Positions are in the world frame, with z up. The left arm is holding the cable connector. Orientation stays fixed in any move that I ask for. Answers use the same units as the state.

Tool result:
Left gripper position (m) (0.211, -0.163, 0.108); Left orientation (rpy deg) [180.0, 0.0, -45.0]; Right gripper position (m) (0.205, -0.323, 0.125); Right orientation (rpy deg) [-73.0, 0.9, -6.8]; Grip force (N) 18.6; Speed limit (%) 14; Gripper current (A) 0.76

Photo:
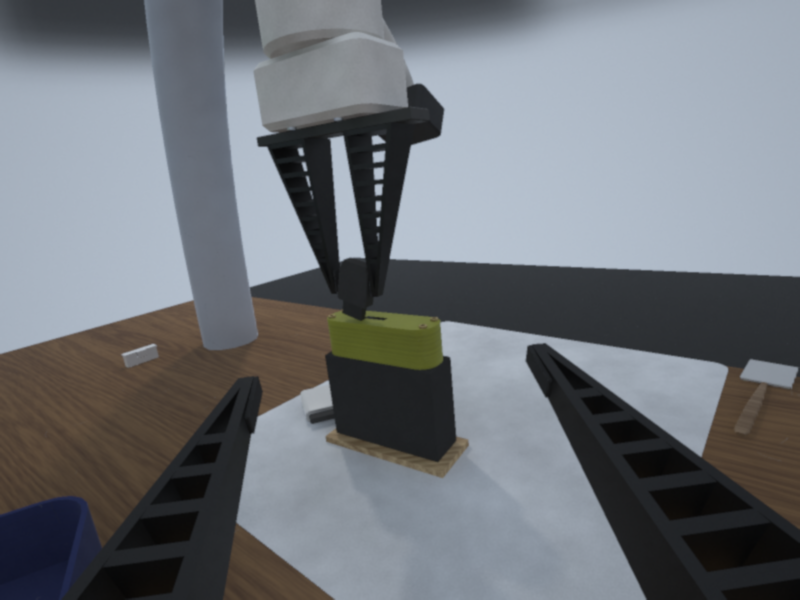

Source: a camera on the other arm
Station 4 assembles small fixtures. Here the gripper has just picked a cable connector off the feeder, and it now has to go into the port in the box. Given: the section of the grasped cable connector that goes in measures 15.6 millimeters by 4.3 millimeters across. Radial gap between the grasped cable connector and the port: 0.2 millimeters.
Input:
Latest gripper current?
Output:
0.76 A
